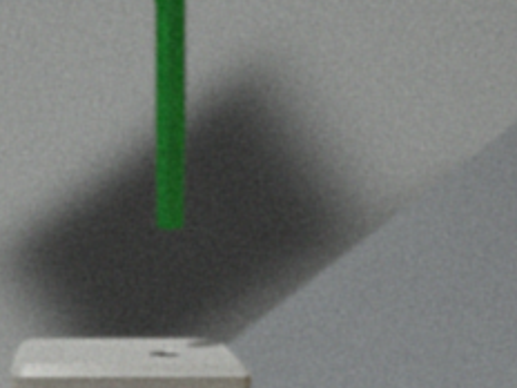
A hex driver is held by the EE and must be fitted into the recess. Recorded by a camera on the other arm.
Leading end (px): (170, 226)
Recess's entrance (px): (165, 352)
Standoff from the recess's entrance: 16.8 mm
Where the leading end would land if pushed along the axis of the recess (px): (167, 354)
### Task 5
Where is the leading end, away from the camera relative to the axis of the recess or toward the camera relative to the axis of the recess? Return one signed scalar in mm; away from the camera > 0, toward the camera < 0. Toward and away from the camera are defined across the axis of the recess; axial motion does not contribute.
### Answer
-1.2
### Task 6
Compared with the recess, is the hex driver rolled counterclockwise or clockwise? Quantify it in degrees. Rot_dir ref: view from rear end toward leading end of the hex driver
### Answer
Can't tell exactly from this view: somewhere between 35° clockwise and 1° counterclockwise. I'd look again from closer, or from another side.
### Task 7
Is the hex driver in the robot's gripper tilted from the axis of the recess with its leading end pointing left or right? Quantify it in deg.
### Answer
Right, 1°
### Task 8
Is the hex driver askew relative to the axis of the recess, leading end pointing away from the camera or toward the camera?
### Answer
Away
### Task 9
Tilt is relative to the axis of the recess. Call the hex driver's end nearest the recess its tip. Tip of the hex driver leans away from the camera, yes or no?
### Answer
Yes
